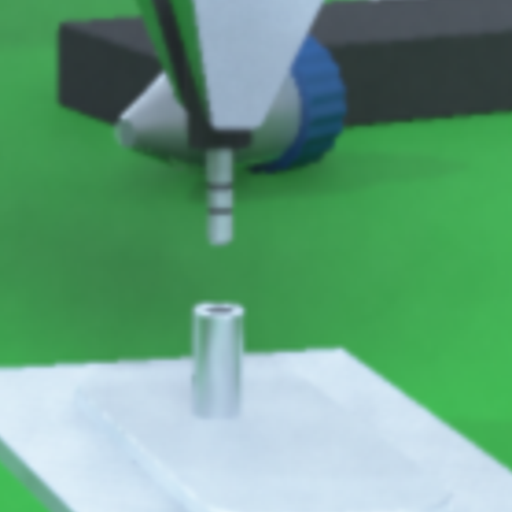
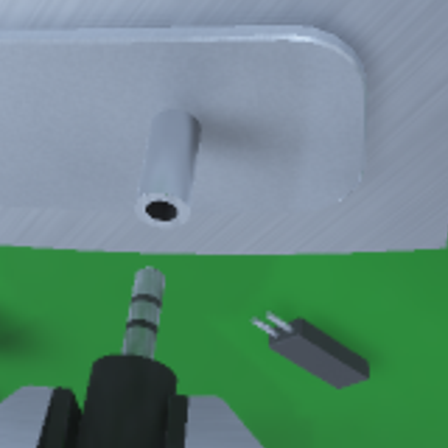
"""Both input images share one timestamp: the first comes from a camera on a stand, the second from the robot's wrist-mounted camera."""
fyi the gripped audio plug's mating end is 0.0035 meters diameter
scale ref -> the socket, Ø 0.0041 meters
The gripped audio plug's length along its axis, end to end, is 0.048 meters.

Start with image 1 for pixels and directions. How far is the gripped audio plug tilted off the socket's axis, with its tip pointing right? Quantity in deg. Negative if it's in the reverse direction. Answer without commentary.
2
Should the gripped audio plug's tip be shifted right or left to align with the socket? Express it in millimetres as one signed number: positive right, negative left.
0.1
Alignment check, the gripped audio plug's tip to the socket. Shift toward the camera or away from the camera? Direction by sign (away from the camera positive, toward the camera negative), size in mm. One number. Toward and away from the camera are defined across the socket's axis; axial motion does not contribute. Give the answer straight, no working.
0.0
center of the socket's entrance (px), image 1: (219, 310)
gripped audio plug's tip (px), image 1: (220, 242)
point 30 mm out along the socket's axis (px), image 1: (224, 100)
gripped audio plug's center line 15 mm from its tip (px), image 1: (219, 136)
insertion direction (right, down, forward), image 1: [-0.02, 0.96, 0.28]
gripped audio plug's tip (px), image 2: (151, 273)
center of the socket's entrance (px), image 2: (161, 210)
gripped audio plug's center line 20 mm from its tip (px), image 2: (126, 423)
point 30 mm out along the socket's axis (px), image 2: (126, 427)
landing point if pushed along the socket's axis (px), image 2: (161, 210)
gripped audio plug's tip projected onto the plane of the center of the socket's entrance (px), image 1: (218, 310)
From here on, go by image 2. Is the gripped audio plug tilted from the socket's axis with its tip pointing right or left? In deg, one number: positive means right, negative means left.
0
